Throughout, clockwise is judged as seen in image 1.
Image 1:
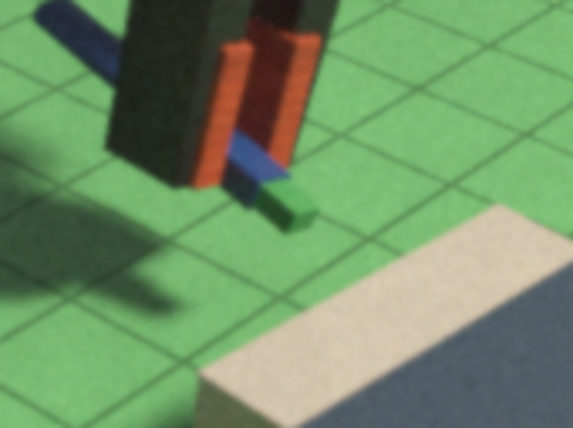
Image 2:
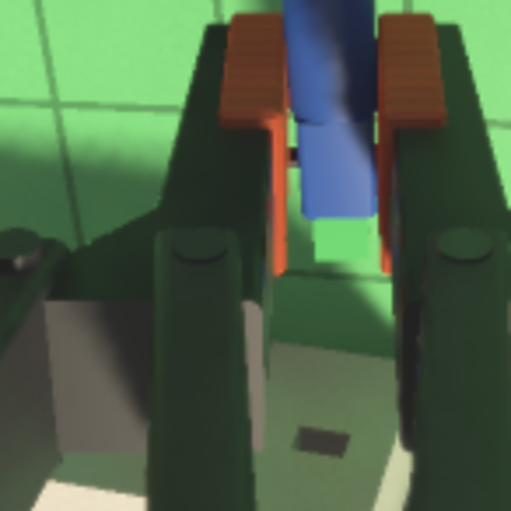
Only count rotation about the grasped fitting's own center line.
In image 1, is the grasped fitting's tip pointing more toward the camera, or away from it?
Toward
